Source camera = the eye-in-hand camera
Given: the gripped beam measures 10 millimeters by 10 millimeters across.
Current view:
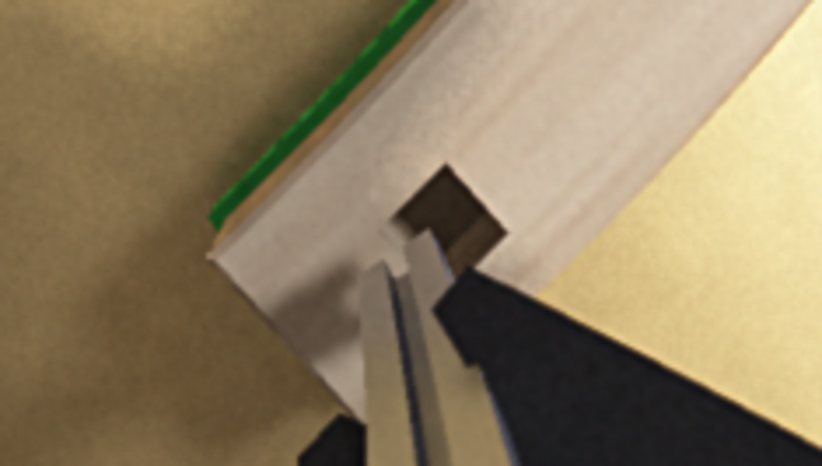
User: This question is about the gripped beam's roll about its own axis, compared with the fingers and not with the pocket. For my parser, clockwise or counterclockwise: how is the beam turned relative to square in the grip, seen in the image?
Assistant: clockwise
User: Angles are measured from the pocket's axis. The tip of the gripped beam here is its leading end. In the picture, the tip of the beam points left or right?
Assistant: left
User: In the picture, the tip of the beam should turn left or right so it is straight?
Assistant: right
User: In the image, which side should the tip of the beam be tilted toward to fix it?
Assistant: Right
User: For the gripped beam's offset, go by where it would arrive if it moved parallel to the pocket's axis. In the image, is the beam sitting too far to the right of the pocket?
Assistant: No
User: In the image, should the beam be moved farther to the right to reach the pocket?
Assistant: Yes
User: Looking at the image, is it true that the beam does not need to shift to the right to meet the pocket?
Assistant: No
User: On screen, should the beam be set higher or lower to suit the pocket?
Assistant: higher
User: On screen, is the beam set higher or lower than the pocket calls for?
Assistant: lower
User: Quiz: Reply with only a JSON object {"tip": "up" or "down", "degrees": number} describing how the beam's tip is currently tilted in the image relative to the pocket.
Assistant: {"tip": "down", "degrees": 3.9}
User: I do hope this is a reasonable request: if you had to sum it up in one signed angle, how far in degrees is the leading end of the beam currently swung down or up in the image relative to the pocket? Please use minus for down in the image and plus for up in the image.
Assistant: -3.9°
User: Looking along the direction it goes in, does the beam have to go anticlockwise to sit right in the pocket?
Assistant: Yes
